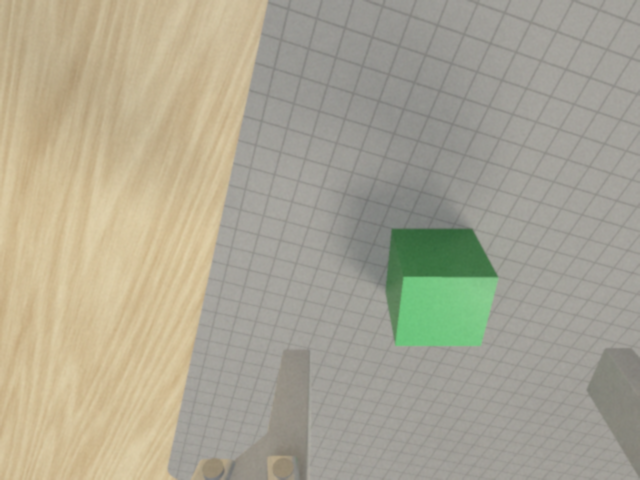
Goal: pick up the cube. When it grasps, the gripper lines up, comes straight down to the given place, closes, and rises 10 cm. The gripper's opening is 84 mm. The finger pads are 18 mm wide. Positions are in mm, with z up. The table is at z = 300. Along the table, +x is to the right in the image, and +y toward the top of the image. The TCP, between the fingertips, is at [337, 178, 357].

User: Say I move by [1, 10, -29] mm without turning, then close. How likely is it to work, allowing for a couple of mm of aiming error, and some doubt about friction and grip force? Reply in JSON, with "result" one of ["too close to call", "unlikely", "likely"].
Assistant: {"result": "too close to call"}

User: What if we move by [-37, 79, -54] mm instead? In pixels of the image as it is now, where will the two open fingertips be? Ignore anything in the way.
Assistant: [189, 55] and [465, 52]

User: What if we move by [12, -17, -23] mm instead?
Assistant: [344, 355] and [580, 354]

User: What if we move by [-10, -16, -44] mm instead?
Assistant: [288, 314] and [500, 313]

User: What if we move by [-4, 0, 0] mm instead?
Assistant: [299, 371] and [583, 370]
